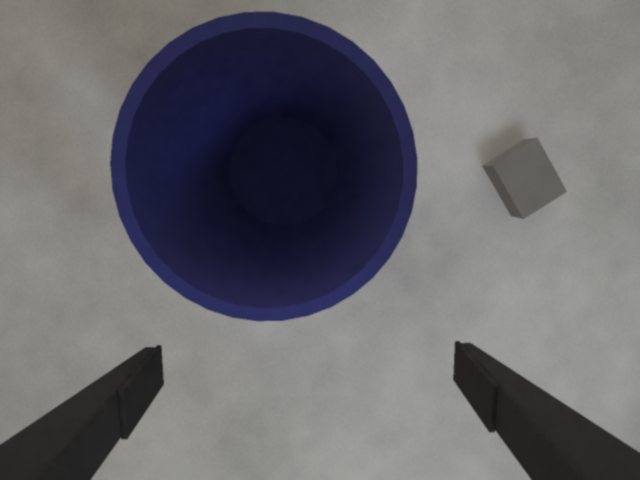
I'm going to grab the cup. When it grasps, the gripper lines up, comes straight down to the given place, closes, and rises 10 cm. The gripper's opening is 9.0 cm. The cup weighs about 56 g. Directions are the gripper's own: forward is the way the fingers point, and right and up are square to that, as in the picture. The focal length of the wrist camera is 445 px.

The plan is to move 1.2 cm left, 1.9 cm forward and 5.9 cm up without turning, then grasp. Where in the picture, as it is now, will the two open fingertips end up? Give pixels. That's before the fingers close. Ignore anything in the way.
(134, 169) and (408, 168)

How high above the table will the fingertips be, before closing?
4.2 cm

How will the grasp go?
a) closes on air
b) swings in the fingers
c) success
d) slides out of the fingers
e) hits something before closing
c
